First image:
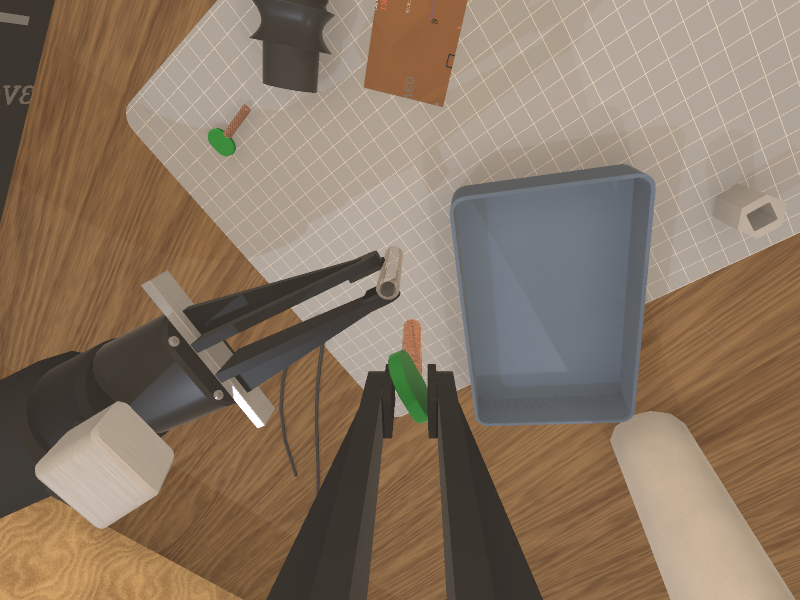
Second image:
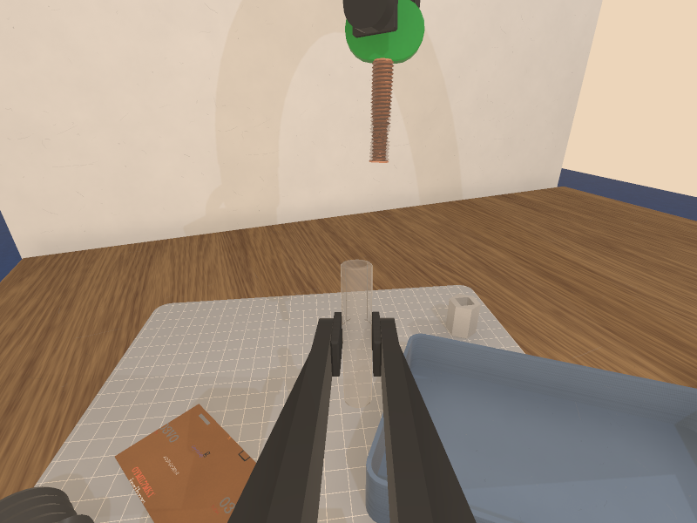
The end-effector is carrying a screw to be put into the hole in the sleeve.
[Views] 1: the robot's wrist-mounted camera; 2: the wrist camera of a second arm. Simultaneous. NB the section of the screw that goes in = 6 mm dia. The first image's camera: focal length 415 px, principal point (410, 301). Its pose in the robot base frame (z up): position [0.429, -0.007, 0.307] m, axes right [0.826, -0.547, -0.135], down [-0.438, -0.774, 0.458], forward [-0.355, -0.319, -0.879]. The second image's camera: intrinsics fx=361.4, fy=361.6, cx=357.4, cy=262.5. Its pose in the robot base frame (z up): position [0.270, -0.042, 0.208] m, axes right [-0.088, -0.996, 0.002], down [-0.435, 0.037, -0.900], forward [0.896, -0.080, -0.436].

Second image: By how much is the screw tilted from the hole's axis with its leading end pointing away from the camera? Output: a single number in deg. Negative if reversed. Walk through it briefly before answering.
If it were straight, the screw would be seen about 88° from end-on
It's seen about 87° from end-on
Its rear end leans 88 - 87 = 1° toward the camera, so its leading end points away from the camera
So: +1

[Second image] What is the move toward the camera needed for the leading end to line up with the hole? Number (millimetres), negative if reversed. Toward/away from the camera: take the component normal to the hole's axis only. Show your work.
The second image: leading end at (378, 162), hole at (356, 263)
The first image: leading end at (412, 326), hole at (387, 289)
Let g be the gap along the axis, d the offset away from the second image's camera, and s the offset to the right in the second image
s ≈ 6.6 mm
In the second image it looks 29.3 mm out along the axis: 0.95 g + 0.31 d - 0.01 s = 29.3
In the first image it looks 10.3 mm across the axis (right is positive): 0.79 d + 0.61 s = 10.3
Solving: g = 28.3 mm, d = 7.9 mm
So: +7.9

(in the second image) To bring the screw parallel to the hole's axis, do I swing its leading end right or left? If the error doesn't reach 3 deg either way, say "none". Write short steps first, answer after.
Leading end at (378, 162)
30 mm back along its center line: (383, 44)
If it were straight, that would be at (379, 44)
The difference has a component of 4.2 px right
At about 3.79 px/mm, that's 4.2 / 3.79 = 1.1 mm
Its rear end leans asin(1.1 / 30) = 2° that way, so its leading end points left
So: none
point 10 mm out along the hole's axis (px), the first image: (385, 298)
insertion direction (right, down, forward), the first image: [0.02, -0.39, 0.92]
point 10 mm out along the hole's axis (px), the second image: (355, 230)
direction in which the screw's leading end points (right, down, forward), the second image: [-0.03, 0.95, 0.31]
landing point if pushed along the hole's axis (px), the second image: (378, 256)
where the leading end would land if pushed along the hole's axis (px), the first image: (413, 294)

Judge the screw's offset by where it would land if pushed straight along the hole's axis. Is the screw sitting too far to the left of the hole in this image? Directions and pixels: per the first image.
No

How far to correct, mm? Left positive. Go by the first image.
10.2 mm
